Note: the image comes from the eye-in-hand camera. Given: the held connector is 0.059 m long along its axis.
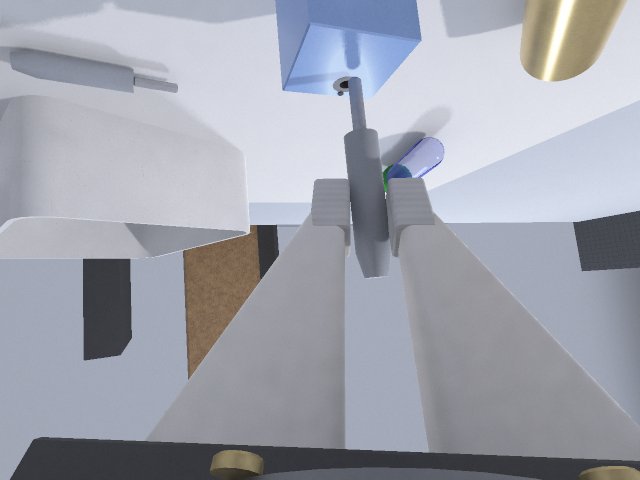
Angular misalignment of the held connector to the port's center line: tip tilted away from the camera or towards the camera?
Away
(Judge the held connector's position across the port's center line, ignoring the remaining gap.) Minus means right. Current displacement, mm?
-2.5 mm
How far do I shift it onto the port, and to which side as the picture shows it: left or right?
2.5 mm to the left
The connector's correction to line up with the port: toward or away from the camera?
Away
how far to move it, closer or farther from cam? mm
farther, 5.1 mm
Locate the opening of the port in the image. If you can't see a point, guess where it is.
(346,84)
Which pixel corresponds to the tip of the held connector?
(354,79)
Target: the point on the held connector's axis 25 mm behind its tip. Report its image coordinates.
(363,159)
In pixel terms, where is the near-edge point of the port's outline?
(346,80)
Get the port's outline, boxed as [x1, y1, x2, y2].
[339, 80, 353, 88]
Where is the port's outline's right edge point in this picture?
(353,83)
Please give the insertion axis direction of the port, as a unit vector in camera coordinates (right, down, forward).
[-0.09, -0.99, 0.12]
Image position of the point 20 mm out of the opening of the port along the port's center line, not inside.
(352,145)
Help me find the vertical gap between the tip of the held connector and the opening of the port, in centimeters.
0.19
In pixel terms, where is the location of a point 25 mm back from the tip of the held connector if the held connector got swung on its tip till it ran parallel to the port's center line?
(362,160)
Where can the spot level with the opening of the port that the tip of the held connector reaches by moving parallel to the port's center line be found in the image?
(353,73)
